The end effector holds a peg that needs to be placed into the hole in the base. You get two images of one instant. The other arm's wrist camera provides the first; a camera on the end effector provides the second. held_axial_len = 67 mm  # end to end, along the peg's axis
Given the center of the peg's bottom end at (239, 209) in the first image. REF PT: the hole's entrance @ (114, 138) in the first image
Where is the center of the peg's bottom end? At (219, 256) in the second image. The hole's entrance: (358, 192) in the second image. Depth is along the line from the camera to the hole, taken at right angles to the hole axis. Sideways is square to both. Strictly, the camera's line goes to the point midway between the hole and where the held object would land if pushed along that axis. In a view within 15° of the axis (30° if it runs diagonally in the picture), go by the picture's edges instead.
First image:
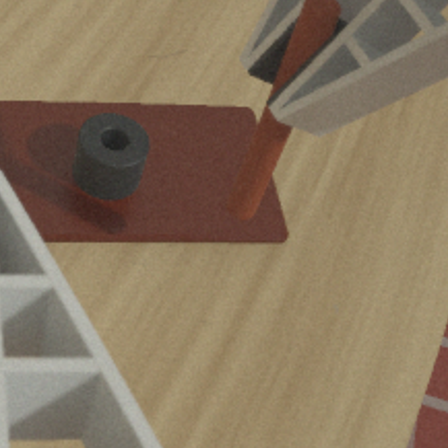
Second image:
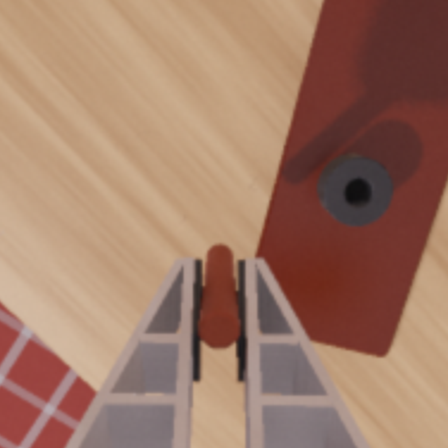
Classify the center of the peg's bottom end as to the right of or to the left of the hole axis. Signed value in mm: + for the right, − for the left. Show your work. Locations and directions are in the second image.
Tip at (219, 256), hole at (358, 192)
Gap along the axis ≈ 14.6 mm
Pushed straight in, it lands at (219, 246)
Its miss has a component of 136.9 px to the left
Scale that way ≈ 3.43 px/mm
Offset = 136.9 / 3.43 = 39.9 mm
Answer: -39.9

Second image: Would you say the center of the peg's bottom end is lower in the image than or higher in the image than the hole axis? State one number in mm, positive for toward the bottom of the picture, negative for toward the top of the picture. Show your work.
Tip at (219, 256), hole at (358, 192)
Gap along the axis ≈ 14.6 mm
Pushed straight in, it lands at (219, 246)
Its miss has a component of 54.4 px toward the bottom of the picture
Scale that way ≈ 3.42 px/mm
Offset = 54.4 / 3.42 = 15.9 mm
Answer: +15.9
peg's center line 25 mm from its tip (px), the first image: (268, 142)
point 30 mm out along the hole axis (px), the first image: (133, 59)
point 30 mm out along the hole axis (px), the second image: (382, 206)
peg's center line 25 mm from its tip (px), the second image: (219, 277)
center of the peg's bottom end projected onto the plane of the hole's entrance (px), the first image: (224, 243)
